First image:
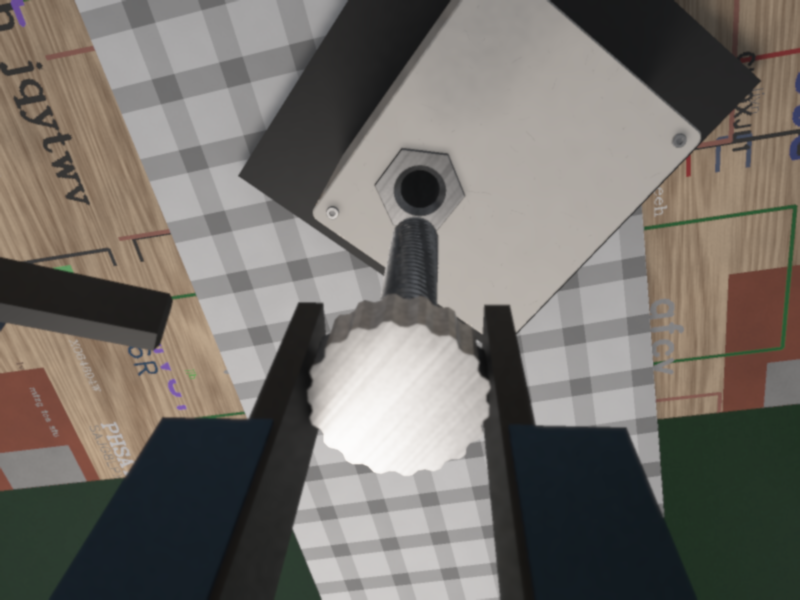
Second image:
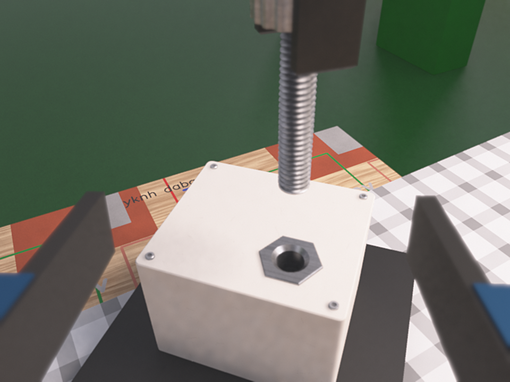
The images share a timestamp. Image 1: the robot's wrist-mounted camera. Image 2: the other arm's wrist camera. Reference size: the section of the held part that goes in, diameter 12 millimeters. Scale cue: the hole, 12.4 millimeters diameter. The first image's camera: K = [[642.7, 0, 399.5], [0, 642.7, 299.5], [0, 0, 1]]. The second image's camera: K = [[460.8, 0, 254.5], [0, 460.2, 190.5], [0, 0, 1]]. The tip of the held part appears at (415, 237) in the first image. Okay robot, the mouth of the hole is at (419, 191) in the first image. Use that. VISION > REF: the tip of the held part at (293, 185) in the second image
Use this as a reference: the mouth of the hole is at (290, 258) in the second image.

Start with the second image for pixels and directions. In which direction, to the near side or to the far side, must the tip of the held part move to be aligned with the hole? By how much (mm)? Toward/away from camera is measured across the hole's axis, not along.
0.0 mm
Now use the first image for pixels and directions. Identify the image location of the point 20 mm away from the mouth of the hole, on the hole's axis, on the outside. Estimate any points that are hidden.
(417, 212)
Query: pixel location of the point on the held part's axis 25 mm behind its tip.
(411, 278)
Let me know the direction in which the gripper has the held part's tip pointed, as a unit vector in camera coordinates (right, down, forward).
[0.06, -0.44, 0.89]
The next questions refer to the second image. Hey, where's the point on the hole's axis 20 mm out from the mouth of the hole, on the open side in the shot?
(291, 223)
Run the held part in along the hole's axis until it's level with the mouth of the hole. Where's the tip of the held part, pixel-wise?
(290, 258)
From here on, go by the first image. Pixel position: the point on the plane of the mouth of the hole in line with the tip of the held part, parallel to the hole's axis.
(419, 191)
